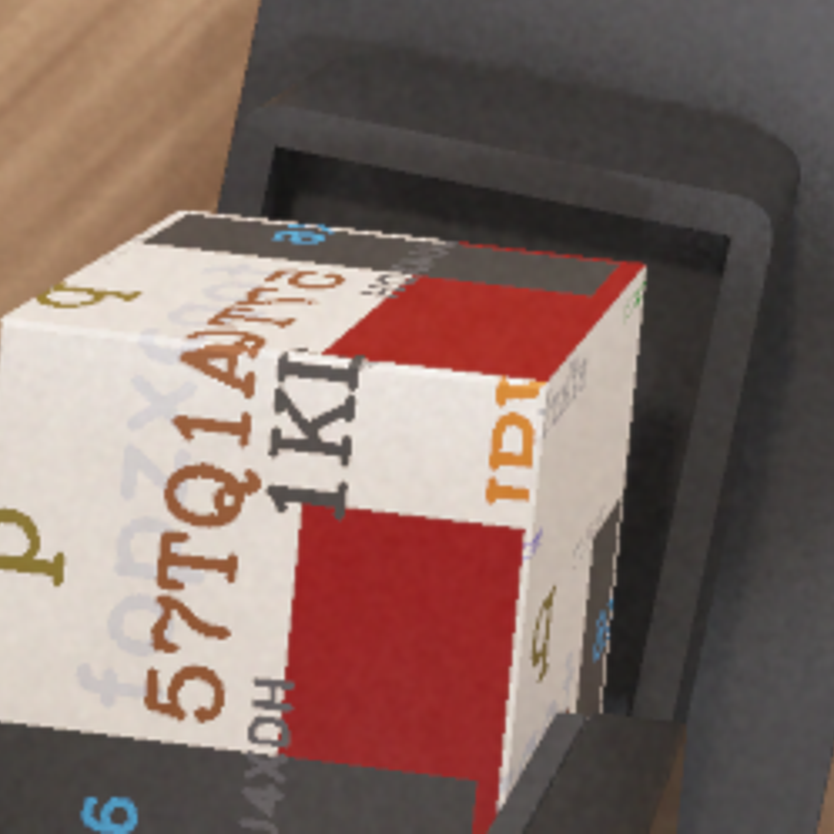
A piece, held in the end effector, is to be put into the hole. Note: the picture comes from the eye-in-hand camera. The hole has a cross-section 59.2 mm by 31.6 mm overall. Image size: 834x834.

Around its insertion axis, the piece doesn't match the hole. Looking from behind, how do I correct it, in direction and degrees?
Clockwise by 5.8°
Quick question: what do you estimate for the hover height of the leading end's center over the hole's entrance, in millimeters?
11.0 mm
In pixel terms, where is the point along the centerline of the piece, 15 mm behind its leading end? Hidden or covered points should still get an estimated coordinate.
(269, 815)
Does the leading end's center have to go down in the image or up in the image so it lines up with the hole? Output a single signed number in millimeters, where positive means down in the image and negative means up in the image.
0.6
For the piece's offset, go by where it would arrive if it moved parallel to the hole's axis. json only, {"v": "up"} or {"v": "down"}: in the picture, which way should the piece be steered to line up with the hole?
{"v": "down"}
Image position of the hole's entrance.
(415, 614)
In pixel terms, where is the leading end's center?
(370, 683)
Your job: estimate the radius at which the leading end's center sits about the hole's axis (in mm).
0.7 mm
